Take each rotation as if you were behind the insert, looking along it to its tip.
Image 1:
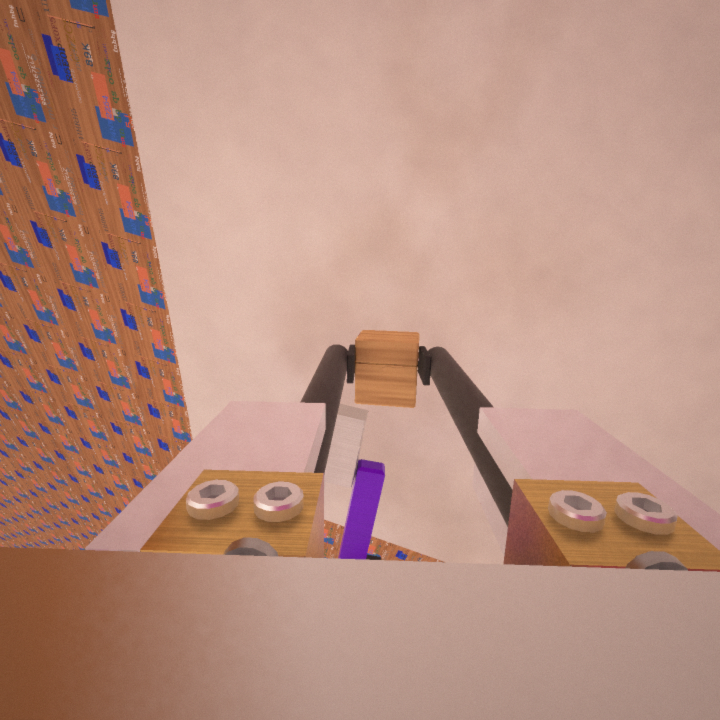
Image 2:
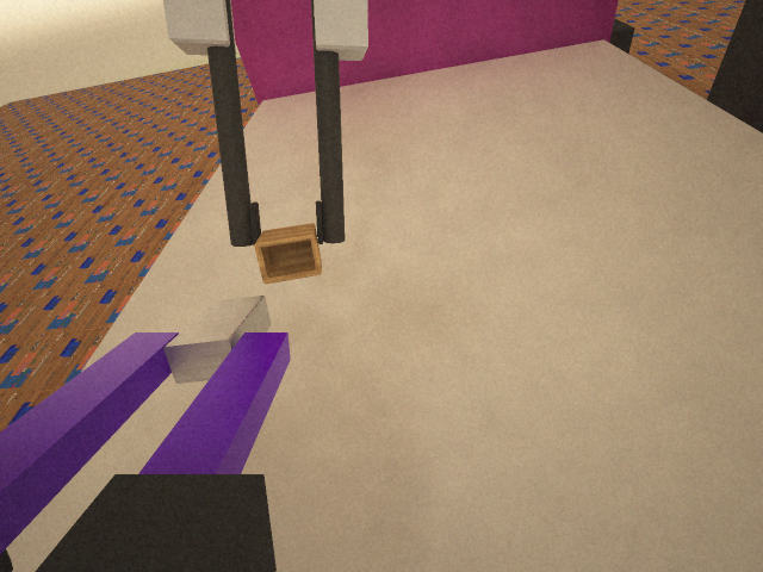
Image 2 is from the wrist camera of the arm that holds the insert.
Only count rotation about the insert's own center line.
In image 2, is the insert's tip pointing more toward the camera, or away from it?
away
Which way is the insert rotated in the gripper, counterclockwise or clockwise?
counterclockwise
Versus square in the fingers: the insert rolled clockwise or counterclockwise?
counterclockwise
